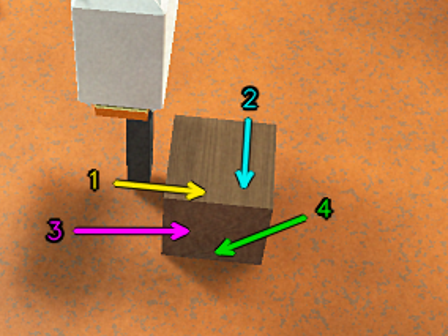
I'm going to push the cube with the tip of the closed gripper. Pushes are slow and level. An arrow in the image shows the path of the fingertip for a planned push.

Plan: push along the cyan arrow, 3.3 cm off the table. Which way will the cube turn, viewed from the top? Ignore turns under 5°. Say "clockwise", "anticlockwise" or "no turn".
clockwise
